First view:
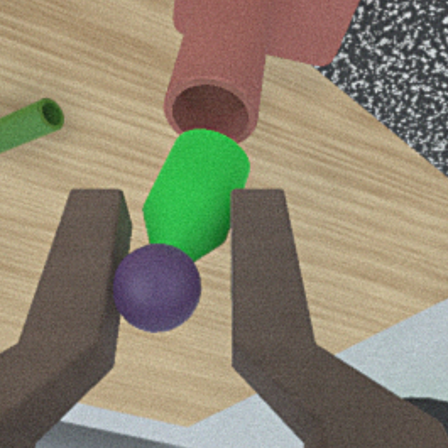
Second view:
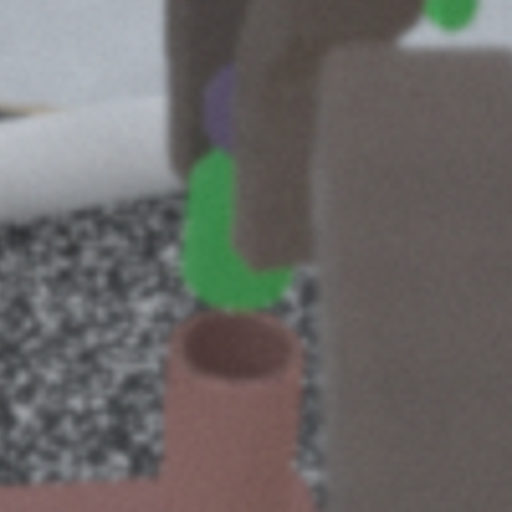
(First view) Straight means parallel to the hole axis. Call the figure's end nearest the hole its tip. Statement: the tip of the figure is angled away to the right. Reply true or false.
true
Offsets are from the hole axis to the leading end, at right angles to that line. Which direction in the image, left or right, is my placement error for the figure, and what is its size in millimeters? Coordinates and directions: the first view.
Right, 2 mm
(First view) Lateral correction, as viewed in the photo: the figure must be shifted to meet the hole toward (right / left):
Left
